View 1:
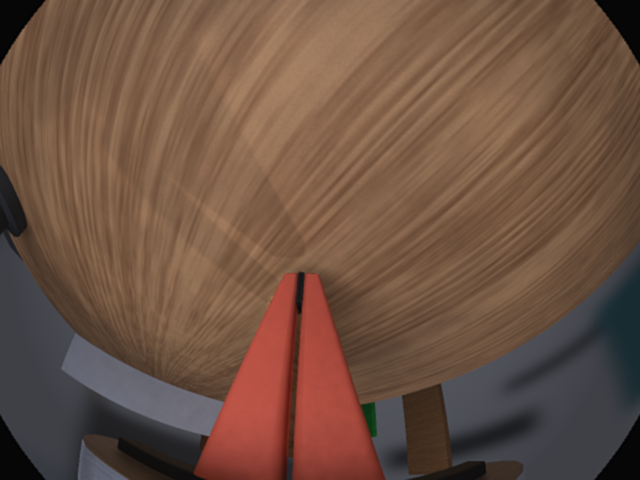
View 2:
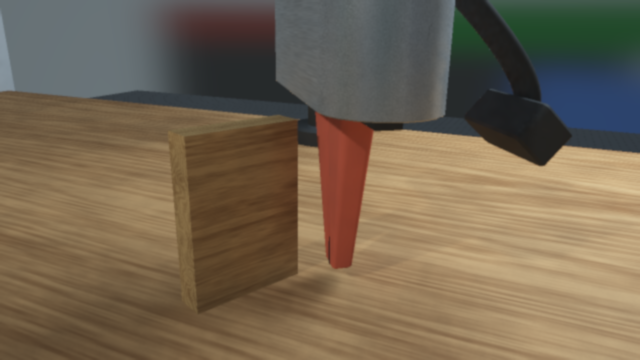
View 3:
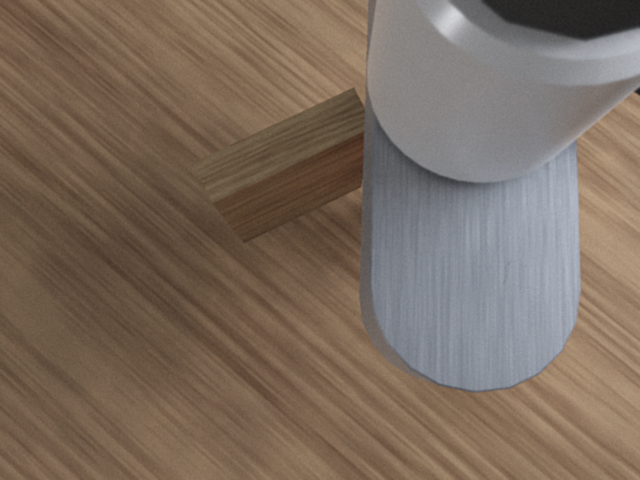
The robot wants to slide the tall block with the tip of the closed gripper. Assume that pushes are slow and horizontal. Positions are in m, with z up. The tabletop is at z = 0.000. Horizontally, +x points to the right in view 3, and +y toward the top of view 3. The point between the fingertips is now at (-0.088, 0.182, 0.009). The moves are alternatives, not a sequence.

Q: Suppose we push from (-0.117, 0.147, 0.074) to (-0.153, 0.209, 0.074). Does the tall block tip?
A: Yes

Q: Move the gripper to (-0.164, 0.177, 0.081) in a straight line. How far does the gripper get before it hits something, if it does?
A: About 0.019 m

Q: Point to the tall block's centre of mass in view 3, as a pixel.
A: (290, 176)
